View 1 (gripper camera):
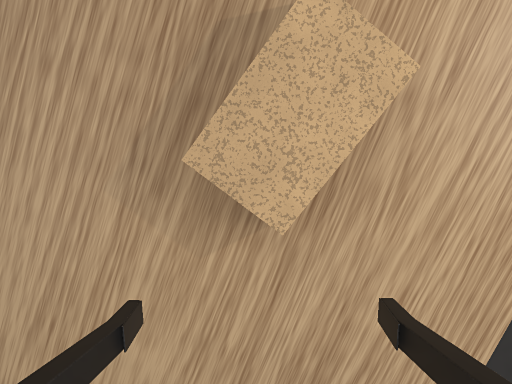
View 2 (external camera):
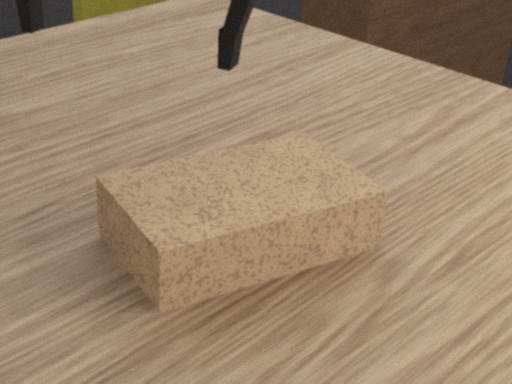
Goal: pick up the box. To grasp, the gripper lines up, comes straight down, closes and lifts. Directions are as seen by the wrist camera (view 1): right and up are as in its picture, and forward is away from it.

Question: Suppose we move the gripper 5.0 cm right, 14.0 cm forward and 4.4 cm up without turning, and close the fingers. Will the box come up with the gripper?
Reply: No
